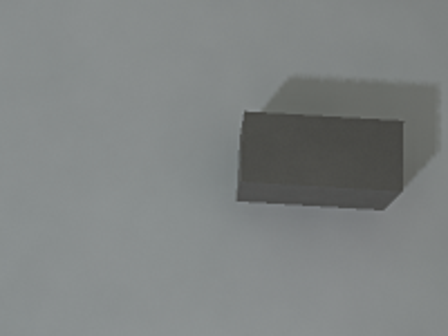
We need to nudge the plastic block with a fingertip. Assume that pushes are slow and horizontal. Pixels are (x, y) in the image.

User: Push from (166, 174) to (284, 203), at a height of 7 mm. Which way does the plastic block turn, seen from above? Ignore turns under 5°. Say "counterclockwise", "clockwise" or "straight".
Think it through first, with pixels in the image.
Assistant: In the image, it goes mostly right.
The center of mass is at (316, 162). Projected to the push's height, it's at (313, 168).
The push's line passes below the center of mass.
Pushing right, below the center of mass, turns it counterclockwise.
Answer: counterclockwise
